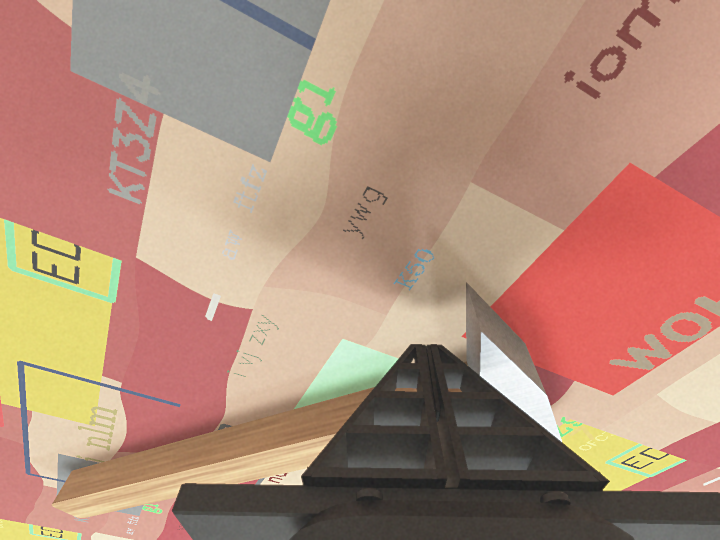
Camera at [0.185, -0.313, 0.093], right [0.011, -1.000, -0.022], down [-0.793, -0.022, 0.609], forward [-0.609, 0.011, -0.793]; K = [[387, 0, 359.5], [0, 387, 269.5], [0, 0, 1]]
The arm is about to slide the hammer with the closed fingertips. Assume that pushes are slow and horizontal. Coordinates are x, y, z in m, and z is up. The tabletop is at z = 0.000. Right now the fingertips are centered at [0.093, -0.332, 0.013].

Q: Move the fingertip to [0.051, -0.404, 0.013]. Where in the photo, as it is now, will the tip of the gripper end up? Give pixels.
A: [605, 430]

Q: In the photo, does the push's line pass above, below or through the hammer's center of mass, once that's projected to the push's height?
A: Above it

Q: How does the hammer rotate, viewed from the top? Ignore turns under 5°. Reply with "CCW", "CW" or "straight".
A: CW

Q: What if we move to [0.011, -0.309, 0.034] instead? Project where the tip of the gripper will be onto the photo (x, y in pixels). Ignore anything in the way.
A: [349, 527]
